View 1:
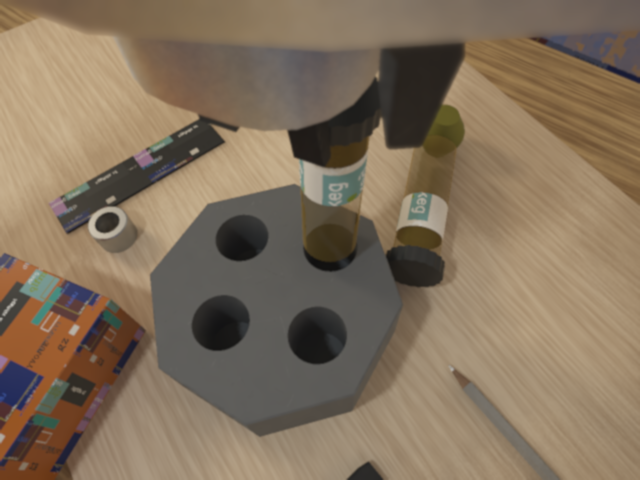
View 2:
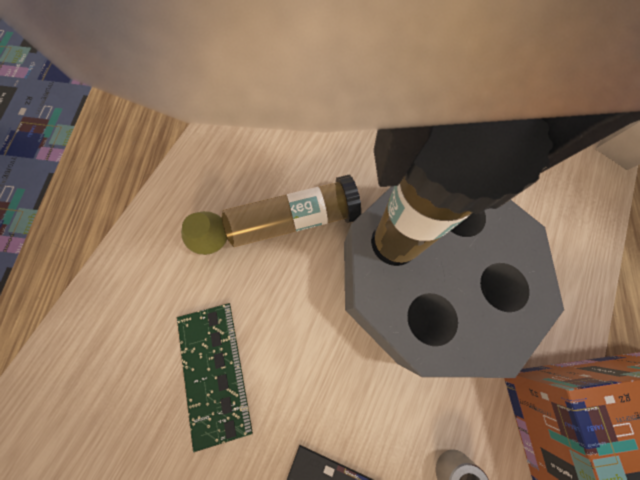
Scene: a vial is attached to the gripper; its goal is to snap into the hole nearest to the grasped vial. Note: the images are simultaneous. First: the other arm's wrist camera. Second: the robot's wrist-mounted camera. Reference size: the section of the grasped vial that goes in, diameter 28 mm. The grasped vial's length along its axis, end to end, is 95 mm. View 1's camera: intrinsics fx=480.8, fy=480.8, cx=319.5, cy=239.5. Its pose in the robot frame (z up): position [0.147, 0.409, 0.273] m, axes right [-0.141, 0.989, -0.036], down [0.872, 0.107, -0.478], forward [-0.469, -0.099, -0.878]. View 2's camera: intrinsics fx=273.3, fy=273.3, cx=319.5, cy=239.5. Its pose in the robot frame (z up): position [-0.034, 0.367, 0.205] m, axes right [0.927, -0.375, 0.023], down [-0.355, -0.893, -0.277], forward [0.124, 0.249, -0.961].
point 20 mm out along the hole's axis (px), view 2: (405, 232)
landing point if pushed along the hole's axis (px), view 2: (395, 242)
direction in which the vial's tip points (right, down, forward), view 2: [0.07, 0.27, 0.96]
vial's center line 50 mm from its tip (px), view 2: (424, 205)
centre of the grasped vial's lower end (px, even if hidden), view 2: (399, 239)

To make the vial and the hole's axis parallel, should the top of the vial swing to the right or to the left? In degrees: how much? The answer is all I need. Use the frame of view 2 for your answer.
right, 5 degrees

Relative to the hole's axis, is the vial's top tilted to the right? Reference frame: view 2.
no
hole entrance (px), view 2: (394, 242)

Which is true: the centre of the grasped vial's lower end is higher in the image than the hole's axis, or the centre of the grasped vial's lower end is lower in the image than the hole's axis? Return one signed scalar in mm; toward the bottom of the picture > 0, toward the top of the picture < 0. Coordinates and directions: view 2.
0

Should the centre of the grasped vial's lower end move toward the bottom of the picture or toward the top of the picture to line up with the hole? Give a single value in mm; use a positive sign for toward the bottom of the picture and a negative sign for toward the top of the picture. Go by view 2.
0
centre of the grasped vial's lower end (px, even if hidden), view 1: (329, 239)
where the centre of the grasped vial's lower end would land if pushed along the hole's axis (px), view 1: (329, 247)
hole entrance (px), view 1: (330, 247)
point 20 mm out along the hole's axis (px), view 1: (329, 228)
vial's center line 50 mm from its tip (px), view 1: (332, 176)

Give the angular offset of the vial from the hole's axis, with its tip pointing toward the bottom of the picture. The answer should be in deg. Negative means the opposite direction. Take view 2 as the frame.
0

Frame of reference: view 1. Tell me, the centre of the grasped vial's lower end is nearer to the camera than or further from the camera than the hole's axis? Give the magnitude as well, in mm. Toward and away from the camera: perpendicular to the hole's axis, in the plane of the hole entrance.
0 mm

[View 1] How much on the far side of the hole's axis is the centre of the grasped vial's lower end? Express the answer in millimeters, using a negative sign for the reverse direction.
0

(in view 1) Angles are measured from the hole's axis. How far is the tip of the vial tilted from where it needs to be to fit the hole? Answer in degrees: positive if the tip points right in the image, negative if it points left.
-3°

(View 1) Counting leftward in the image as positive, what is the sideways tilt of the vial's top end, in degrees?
-3°
